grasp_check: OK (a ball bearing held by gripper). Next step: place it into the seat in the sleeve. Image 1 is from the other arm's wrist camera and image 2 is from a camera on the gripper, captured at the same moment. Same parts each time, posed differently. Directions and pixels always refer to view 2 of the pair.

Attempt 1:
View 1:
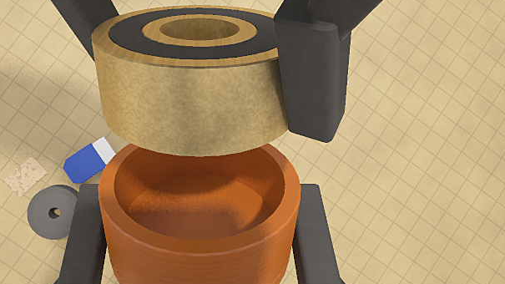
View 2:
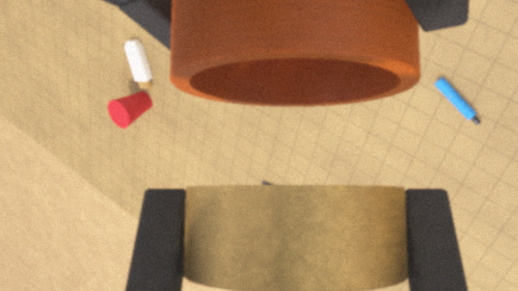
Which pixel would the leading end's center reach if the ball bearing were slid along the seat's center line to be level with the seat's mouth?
(294, 85)

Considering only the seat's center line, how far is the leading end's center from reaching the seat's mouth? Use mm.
22 mm

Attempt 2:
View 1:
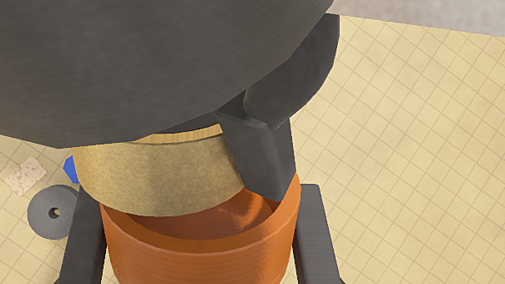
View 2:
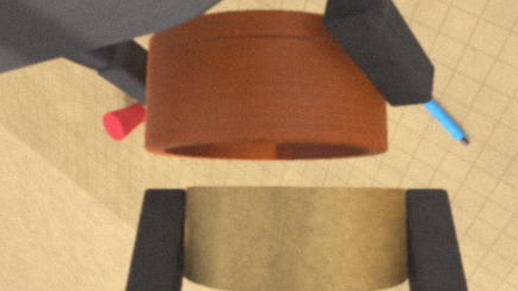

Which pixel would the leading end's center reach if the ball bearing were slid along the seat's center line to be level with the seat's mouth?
(294, 150)

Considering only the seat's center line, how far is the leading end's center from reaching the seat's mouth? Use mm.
8 mm

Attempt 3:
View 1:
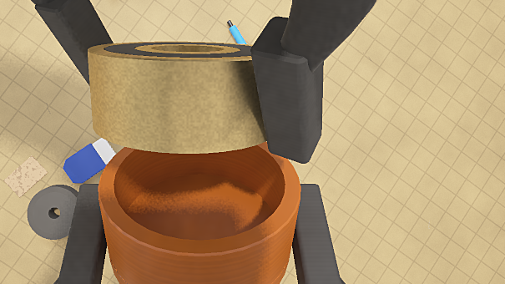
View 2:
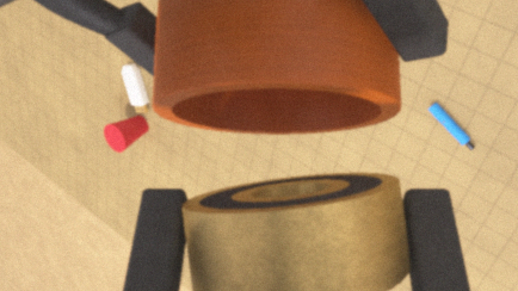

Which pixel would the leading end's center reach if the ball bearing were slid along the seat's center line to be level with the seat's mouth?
(290, 113)

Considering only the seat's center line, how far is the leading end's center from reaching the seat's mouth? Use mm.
16 mm

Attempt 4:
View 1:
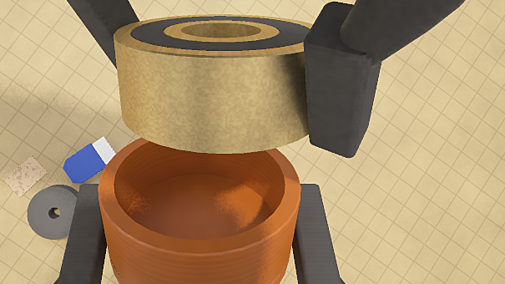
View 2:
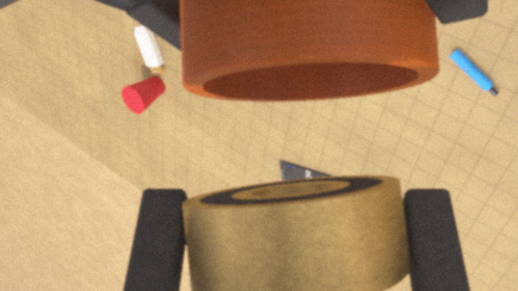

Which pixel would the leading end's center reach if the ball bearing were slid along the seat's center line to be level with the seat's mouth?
(285, 86)

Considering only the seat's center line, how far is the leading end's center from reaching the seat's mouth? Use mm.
22 mm

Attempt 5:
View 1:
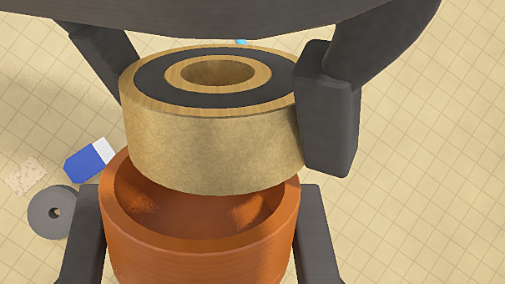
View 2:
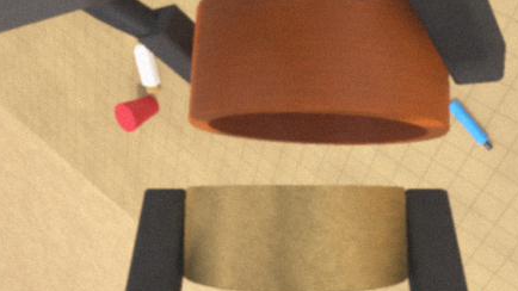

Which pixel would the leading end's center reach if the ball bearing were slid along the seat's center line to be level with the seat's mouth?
(296, 131)

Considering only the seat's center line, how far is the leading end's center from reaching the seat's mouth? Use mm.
12 mm
